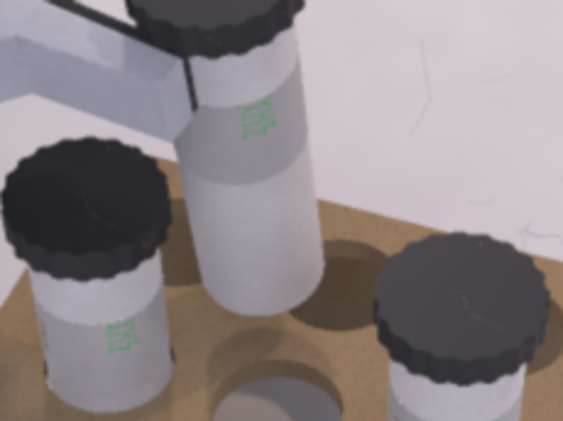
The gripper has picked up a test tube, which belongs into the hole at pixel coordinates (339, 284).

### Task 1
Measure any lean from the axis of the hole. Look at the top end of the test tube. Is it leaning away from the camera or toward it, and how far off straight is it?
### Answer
Toward the camera, 7 degrees
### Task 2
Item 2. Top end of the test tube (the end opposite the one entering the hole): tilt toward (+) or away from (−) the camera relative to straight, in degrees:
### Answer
7°
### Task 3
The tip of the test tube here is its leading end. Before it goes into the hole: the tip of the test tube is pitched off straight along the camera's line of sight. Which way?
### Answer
Away from the lens
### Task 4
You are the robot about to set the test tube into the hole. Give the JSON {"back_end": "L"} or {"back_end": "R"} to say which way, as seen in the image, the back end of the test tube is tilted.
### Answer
{"back_end": "L"}
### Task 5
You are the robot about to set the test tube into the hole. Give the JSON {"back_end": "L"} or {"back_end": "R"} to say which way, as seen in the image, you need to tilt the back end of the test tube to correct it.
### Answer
{"back_end": "R"}
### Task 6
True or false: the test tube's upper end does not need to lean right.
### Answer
false
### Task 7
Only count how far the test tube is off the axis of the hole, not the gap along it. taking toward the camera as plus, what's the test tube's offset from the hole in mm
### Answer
+6 mm
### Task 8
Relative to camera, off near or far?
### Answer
Near
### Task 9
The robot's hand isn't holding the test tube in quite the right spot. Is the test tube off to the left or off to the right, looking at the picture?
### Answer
It's off to the left.
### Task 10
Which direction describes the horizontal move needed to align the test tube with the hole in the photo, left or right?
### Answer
Right
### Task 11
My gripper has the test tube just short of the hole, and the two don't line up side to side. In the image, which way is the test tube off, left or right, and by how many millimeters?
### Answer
Left, 14 mm
